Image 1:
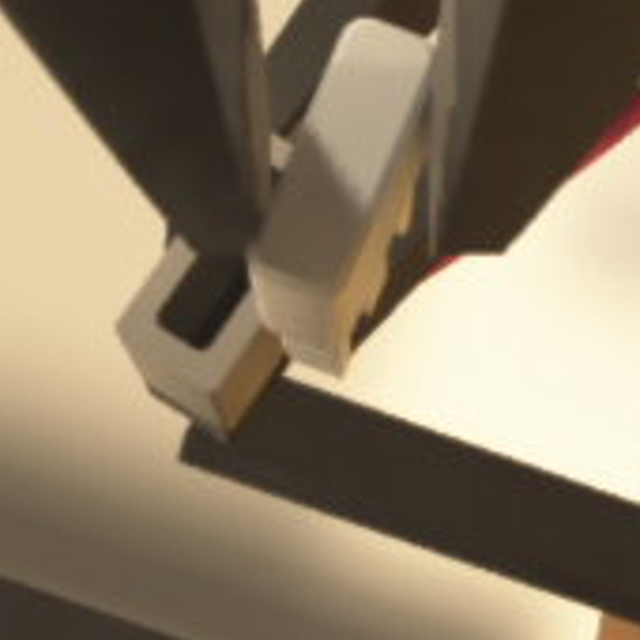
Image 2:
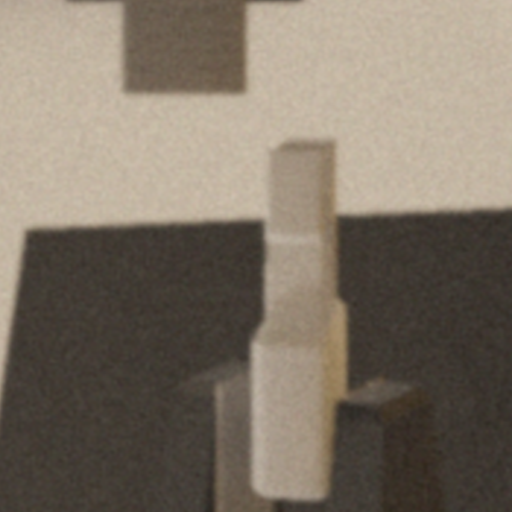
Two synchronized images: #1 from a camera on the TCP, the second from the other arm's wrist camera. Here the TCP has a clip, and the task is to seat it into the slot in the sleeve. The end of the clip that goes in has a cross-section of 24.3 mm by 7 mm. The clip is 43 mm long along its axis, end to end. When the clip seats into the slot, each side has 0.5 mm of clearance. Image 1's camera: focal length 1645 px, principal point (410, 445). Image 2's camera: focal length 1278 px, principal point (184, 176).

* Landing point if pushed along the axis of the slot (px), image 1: (351, 304)
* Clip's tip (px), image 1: (350, 288)
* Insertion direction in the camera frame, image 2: [0.00, -1.00, -0.10]
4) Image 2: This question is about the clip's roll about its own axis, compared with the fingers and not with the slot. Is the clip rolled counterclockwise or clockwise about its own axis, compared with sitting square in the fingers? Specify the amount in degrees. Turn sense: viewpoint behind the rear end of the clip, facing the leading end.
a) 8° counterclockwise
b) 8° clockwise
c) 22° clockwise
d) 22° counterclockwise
c
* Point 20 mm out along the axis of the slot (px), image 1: (220, 200)
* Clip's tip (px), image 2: (304, 144)
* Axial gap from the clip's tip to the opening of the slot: 7 mm
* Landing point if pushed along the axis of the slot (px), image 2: (304, 90)
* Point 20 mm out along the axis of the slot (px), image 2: (184, 240)
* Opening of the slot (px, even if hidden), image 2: (184, 90)
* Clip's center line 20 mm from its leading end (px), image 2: (302, 295)
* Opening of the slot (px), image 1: (234, 256)
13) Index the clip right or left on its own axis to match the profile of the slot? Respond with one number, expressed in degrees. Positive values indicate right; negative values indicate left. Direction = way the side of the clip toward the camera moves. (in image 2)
11
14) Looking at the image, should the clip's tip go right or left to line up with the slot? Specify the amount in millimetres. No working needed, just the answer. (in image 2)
16 mm left
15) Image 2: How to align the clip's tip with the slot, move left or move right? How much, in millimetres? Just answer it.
16 mm left
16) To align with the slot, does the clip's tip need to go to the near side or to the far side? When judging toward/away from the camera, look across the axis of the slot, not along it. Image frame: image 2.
Far side
